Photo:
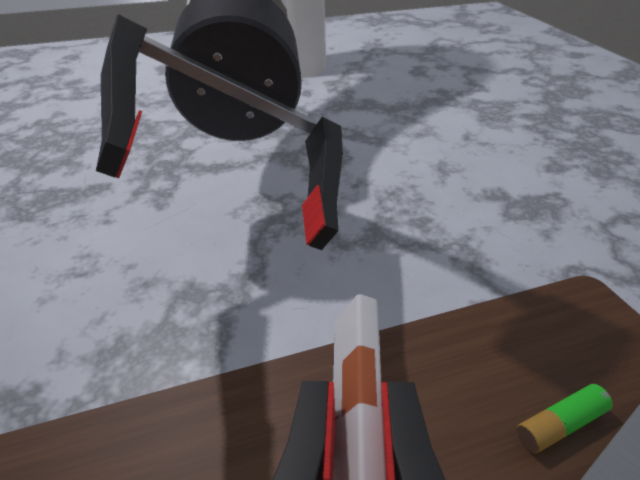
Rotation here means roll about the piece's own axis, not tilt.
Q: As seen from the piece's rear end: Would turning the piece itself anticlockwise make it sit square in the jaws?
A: Yes
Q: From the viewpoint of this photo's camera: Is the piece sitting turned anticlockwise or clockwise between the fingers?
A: Clockwise
